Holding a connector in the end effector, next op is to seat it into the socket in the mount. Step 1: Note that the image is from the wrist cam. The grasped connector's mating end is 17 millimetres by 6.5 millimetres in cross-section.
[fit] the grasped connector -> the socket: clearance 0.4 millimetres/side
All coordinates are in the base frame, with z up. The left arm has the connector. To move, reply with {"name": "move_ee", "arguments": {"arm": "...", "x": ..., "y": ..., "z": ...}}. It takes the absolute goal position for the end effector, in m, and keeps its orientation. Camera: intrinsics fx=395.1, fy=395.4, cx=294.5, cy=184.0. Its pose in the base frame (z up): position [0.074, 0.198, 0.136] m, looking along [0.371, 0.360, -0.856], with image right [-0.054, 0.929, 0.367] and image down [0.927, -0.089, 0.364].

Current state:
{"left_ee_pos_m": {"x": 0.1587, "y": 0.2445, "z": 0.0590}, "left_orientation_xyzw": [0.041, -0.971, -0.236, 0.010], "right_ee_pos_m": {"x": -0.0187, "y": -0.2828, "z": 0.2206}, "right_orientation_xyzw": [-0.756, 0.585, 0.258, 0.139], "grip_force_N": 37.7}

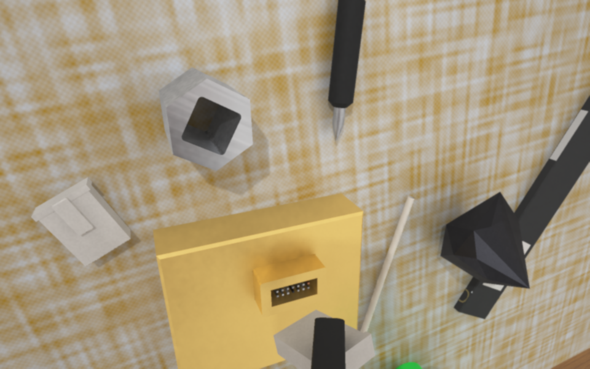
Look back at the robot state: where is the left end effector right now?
{"x": 0.1587, "y": 0.2445, "z": 0.0590}
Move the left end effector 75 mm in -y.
{"name": "move_ee", "arguments": {"arm": "left", "x": 0.1587, "y": 0.1695, "z": 0.0590}}
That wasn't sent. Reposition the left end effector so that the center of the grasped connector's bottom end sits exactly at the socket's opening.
{"name": "move_ee", "arguments": {"arm": "left", "x": 0.1581, "y": 0.2507, "z": 0.0415}}
